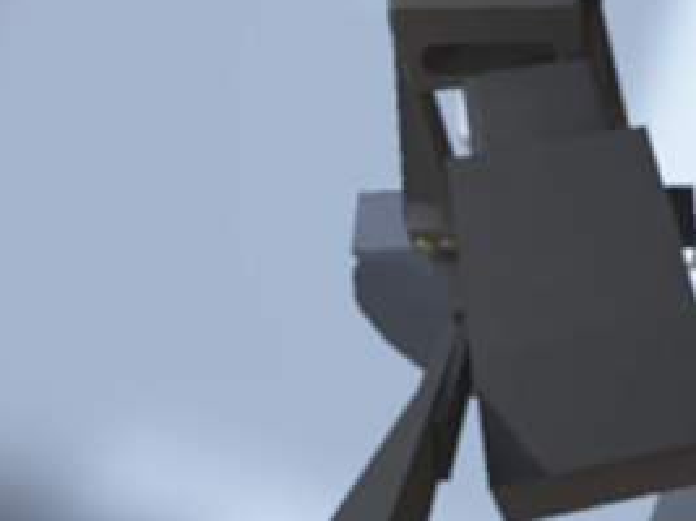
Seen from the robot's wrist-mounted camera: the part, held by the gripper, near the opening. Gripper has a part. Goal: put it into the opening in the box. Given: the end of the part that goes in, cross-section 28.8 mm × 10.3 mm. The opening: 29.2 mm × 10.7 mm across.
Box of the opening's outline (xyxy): [419, 43, 560, 78]
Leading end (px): (530,81)
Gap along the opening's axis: 6.3 mm
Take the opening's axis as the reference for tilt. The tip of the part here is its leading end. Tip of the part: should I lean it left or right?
Right.
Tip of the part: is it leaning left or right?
Left.
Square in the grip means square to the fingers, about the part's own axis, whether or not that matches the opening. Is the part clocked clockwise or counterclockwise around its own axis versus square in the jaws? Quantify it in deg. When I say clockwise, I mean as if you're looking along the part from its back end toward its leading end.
0°
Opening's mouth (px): (491,61)
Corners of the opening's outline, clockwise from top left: (419,45), (559,43), (560,76), (427,78)
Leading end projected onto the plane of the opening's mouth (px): (531,58)
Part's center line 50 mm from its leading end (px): (574,295)
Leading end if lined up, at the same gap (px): (490,84)
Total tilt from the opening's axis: 10°
